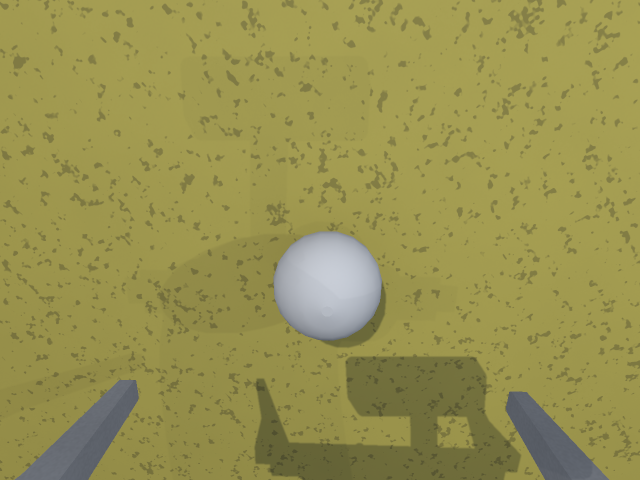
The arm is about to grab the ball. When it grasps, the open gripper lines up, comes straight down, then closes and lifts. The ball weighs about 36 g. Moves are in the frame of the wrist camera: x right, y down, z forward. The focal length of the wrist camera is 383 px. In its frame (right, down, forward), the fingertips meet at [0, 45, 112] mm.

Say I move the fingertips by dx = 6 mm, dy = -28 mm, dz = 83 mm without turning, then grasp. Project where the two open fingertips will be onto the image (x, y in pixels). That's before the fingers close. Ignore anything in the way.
[227, 270] and [439, 276]

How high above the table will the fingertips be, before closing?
4 mm

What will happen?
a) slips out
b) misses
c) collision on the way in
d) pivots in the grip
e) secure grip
e
